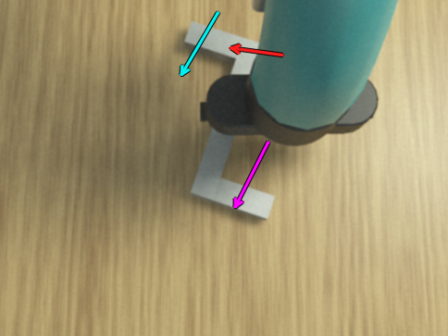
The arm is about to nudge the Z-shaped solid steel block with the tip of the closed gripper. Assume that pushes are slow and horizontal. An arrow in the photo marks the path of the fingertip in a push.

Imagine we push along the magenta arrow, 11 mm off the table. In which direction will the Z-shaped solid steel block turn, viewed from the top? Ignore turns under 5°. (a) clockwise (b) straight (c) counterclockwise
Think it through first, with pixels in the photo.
The push goes from [268, 142] to [235, 206].
In the photo, it goes mostly down.
The center of mass is at [227, 119].
The push's line passes right of the center of mass.
Pushing down, right of the center of mass, turns it clockwise.
Answer: a
